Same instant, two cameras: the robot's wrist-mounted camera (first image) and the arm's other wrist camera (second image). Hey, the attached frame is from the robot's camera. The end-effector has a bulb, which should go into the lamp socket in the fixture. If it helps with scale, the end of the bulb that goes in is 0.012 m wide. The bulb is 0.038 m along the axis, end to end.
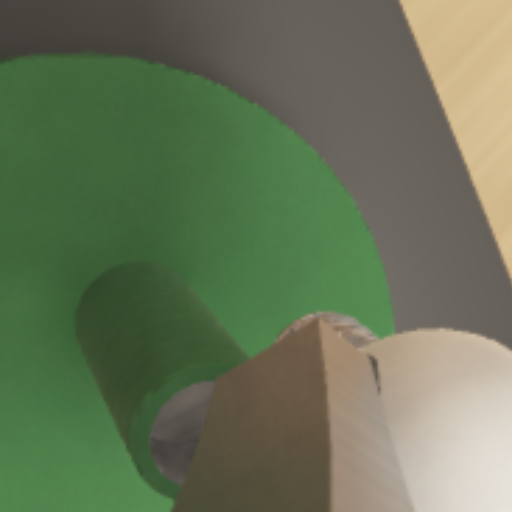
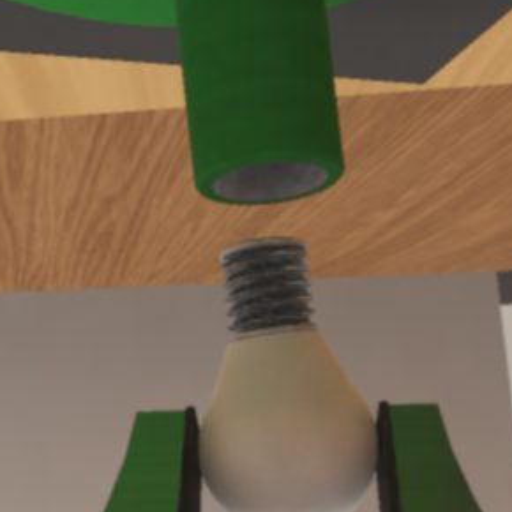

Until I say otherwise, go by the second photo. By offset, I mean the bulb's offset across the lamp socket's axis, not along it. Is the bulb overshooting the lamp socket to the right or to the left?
left
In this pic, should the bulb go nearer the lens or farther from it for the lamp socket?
Nearer
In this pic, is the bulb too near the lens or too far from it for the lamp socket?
Too far
